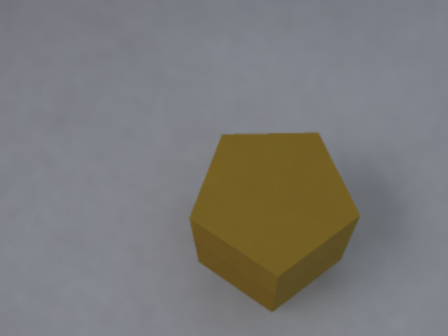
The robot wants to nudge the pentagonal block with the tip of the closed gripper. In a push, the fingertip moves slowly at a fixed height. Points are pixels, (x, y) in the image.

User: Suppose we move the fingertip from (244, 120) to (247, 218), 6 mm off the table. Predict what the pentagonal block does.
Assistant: It slides, and turns counterclockwise by about 25° (seen from above).
